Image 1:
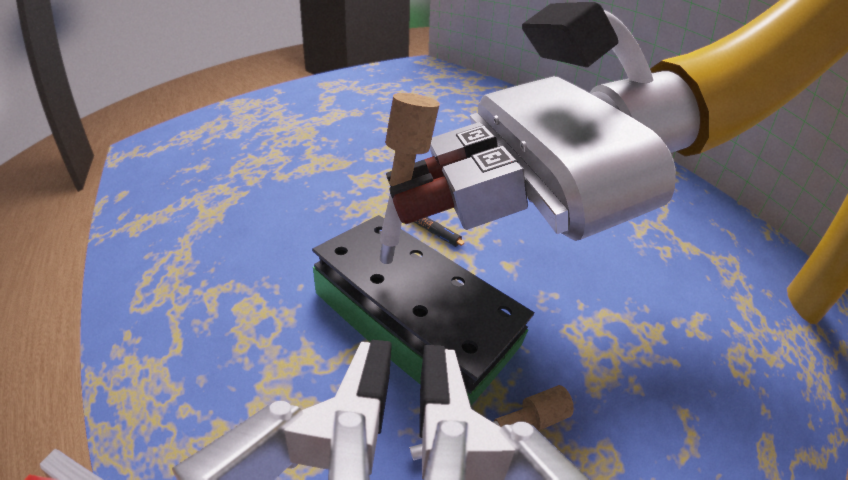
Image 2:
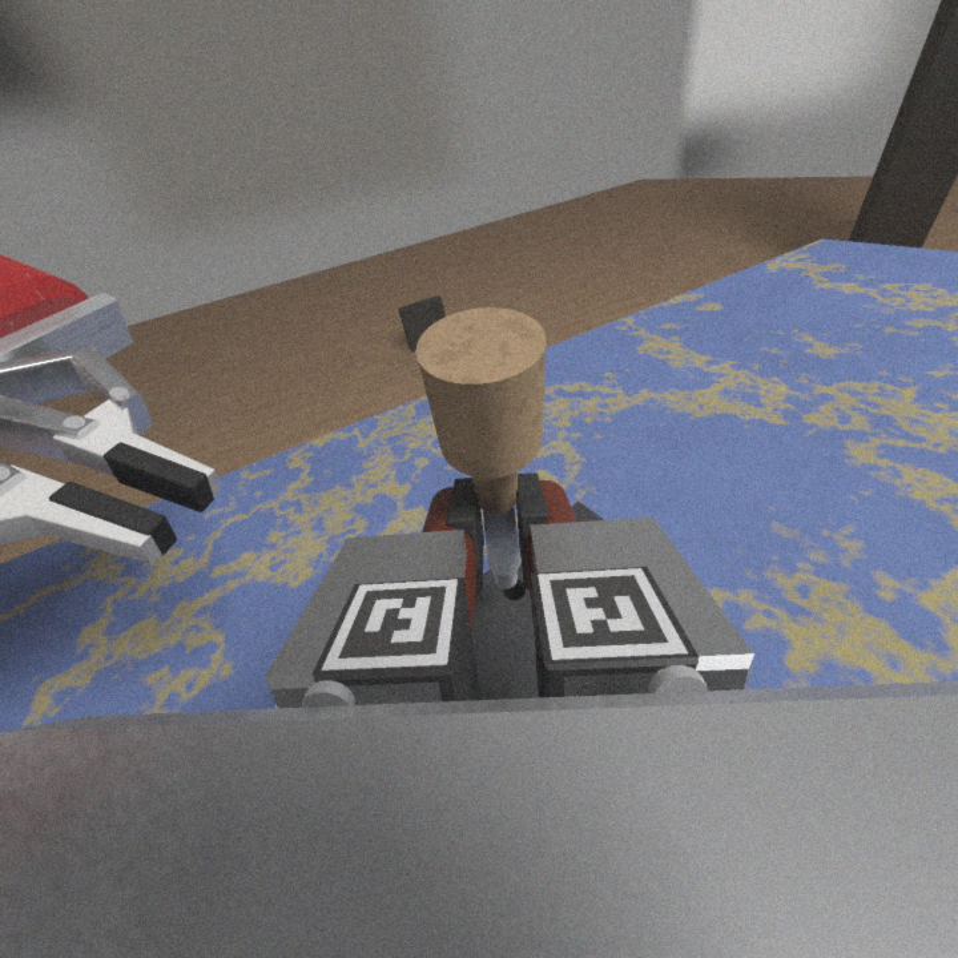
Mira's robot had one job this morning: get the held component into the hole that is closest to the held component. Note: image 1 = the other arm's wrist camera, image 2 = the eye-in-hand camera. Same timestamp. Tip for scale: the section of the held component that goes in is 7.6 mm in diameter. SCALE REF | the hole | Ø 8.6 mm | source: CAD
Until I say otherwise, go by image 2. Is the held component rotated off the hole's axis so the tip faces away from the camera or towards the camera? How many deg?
6° away
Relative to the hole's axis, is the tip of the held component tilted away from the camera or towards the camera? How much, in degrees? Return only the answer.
6° away
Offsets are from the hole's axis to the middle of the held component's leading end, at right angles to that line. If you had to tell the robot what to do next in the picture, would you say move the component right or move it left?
I'd say move it right.
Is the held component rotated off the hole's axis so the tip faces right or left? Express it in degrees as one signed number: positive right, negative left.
0
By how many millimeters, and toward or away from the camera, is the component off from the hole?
4.4 mm toward the camera.
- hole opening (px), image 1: (377, 278)
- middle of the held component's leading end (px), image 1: (386, 259)
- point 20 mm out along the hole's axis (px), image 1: (377, 252)
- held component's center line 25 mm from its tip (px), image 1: (392, 223)
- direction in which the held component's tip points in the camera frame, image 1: [-0.20, 0.79, 0.58]
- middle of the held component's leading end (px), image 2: (506, 578)
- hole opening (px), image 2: (514, 589)
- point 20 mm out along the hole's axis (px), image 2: (511, 560)
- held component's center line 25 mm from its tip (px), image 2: (502, 542)
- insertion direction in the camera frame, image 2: [0.10, 0.71, 0.70]
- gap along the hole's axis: 16.5 mm
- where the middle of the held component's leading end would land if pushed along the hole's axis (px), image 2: (508, 601)
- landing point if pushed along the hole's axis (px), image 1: (385, 281)
